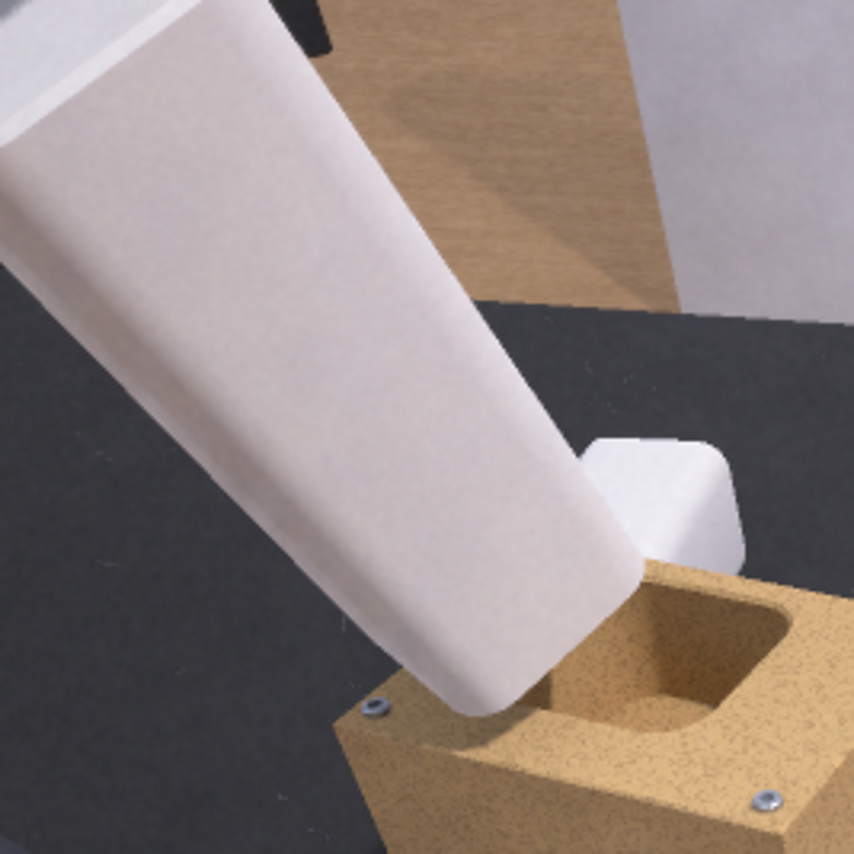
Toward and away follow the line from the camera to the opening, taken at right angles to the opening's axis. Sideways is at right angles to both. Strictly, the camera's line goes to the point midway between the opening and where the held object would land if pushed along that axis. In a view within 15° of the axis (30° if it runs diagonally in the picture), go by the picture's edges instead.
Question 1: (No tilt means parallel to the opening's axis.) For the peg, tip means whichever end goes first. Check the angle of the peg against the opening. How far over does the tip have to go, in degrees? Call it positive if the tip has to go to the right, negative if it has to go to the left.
-16°
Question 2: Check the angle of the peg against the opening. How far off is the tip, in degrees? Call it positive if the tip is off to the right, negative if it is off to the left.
+16°
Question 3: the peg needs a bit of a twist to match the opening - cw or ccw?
ccw
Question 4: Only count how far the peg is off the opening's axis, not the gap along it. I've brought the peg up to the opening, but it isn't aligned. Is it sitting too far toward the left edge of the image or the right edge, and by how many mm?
The left edge, 20.5 mm
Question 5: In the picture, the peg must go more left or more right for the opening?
More right
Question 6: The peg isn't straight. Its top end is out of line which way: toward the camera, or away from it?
toward
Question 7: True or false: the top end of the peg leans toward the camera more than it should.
True
